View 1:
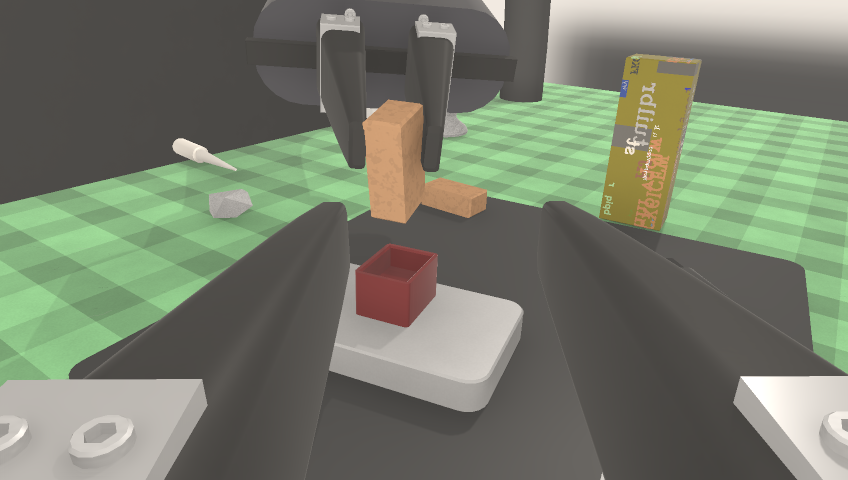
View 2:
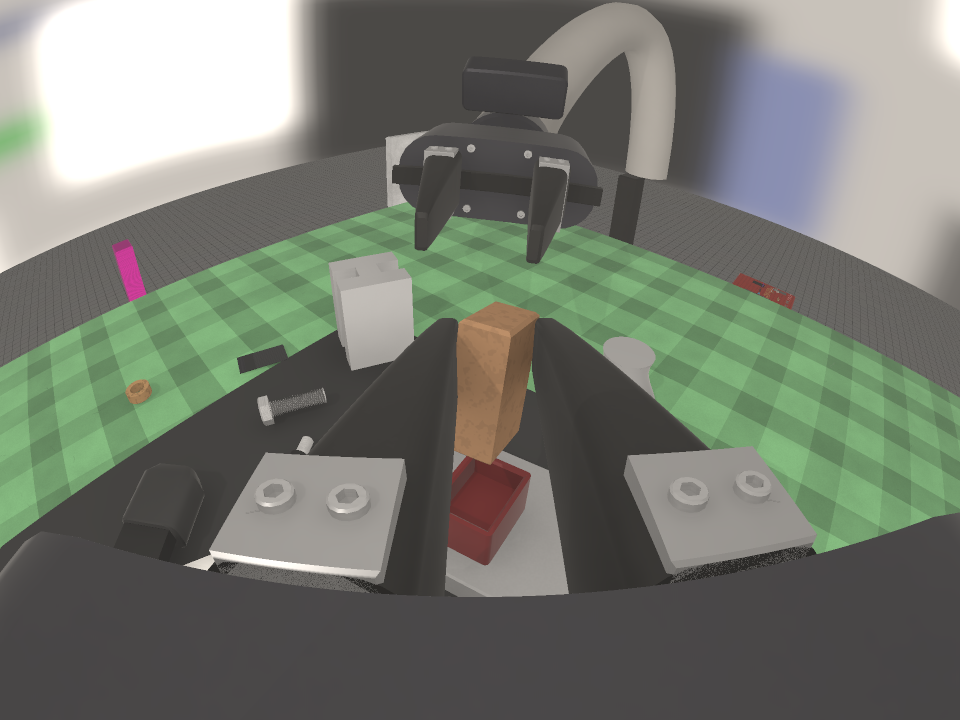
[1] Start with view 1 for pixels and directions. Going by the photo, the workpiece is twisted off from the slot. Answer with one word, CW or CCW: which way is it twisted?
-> CCW
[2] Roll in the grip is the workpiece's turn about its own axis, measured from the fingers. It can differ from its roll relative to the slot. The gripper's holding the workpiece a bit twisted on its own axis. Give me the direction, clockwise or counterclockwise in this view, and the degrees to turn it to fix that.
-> Counterclockwise, 26°
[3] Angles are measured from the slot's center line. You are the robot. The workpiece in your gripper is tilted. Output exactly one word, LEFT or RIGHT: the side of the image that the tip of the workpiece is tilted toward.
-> RIGHT
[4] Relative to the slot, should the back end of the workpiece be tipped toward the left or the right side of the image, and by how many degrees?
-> Toward the right side, 4 degrees
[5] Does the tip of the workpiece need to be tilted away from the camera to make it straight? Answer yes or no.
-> no
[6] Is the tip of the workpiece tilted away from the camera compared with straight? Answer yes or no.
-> yes
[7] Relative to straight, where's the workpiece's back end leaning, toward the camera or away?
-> It's leaning toward the camera.
